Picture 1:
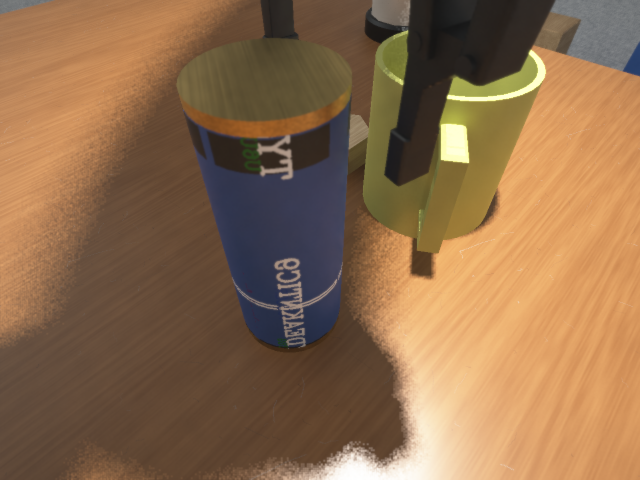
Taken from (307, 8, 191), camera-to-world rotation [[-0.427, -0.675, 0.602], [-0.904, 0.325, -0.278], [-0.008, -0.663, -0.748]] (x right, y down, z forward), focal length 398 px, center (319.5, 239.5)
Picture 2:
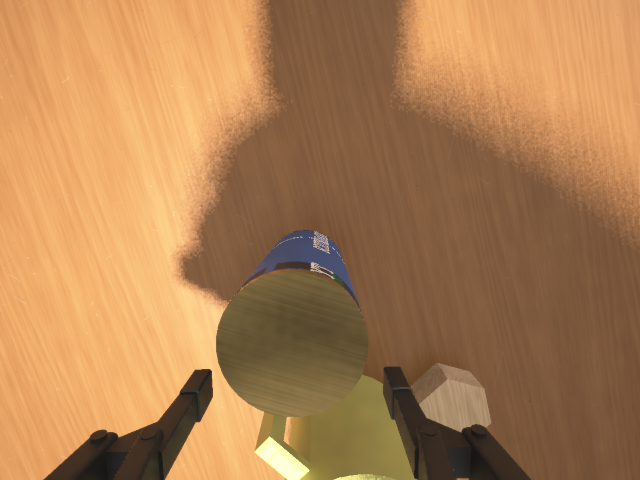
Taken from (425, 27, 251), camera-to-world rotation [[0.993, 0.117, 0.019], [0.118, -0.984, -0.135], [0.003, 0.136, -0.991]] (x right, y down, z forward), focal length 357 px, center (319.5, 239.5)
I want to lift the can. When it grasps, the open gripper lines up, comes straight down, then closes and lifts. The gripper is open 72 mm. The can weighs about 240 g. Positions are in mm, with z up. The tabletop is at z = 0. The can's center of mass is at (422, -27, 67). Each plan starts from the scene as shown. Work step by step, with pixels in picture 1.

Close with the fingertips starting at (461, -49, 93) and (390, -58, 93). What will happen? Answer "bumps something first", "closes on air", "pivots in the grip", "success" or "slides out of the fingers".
Open fingertips: (290, 115) and (391, 206)
Their height above the table: 93 mm
Way in: clear.
The fingers overlap it by 41 mm from their tips.
They meet a corner or a slope.
That's too steep for friction to hold.
Answer: slides out of the fingers

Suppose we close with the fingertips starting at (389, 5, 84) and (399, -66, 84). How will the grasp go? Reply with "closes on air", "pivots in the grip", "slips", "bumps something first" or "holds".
Open fingertips: (222, 284) and (391, 200)
Their height above the table: 84 mm
Way in: clear.
The fingers overlap it by 50 mm from their tips.
They meet a corner or a slope.
That's too steep for friction to hold.
Answer: slips
